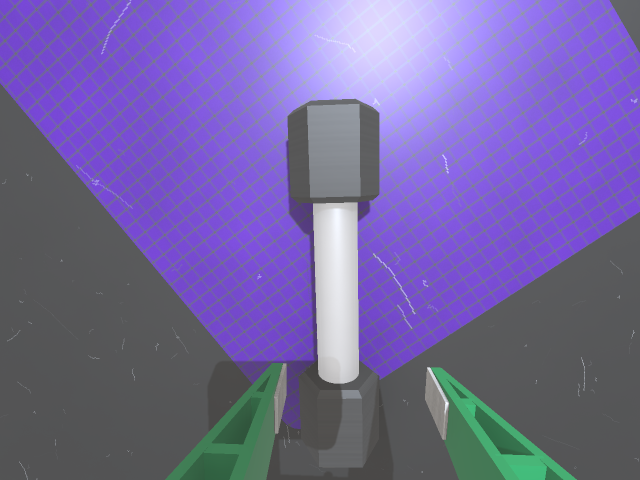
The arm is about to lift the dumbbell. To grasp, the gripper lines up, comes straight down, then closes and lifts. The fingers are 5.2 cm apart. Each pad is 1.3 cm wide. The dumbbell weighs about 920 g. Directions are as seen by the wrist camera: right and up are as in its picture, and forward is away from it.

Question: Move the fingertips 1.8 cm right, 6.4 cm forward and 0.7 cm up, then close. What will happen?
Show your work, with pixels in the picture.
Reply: Open fingertips: [329, 319] and [420, 322]
Their height above the table: 2.0 cm
Way in: a finger hits the dumbbell at [328, 317].
Answer: A finger hits the dumbbell on the way in.
